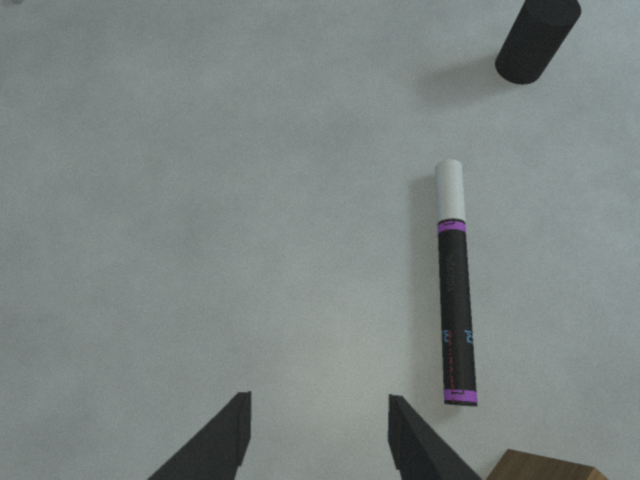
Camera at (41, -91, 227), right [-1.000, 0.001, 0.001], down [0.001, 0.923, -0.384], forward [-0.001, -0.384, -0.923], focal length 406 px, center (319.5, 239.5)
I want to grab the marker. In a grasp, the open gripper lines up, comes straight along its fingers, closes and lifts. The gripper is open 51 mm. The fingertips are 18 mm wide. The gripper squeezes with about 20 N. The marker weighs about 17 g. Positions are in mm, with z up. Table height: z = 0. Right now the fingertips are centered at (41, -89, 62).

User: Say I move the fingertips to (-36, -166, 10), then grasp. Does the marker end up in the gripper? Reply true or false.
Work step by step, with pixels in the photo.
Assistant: Open fingertips: (410, 263) and (501, 265)
Their height above the table: 10 mm
Way in: clear.
The fingers overlap it by 10 mm from their tips.
Width at the pads: 15 mm
Once gripped, the pads press on it about 5° from head-on.
Weight: about 17 g
Center of mass: (453, 271)
The pads can hold that.
Answer: true

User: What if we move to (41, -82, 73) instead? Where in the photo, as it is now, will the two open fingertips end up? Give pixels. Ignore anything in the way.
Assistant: (245, 436) and (394, 439)

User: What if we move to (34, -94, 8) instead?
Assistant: (283, 402) and (385, 404)

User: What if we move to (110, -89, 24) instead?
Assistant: (113, 413) and (223, 415)
